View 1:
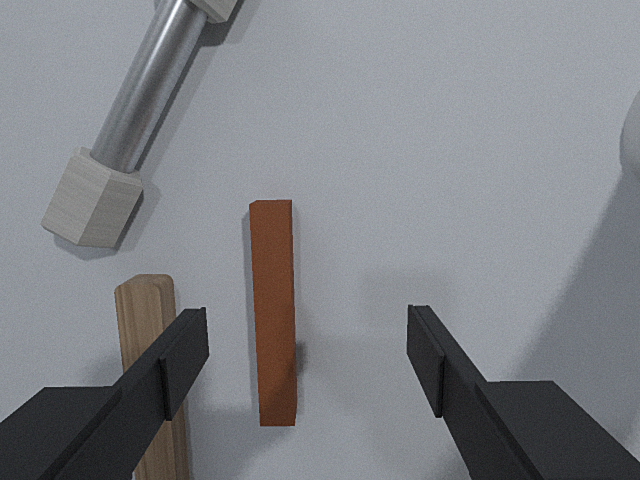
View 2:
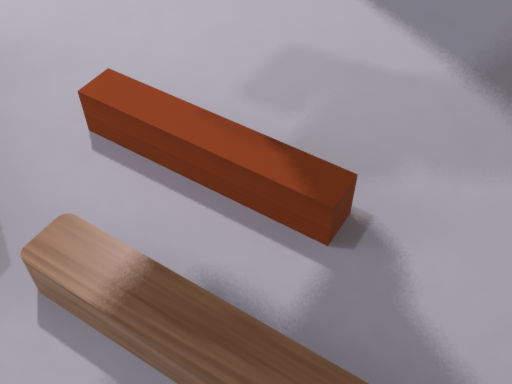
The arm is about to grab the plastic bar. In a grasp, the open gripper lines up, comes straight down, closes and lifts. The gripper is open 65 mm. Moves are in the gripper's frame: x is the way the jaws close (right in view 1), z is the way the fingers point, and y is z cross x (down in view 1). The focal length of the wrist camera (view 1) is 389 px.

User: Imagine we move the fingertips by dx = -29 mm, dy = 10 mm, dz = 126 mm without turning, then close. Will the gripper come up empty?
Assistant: No

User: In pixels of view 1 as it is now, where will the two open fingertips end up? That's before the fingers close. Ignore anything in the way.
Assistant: (219, 264) and (319, 263)
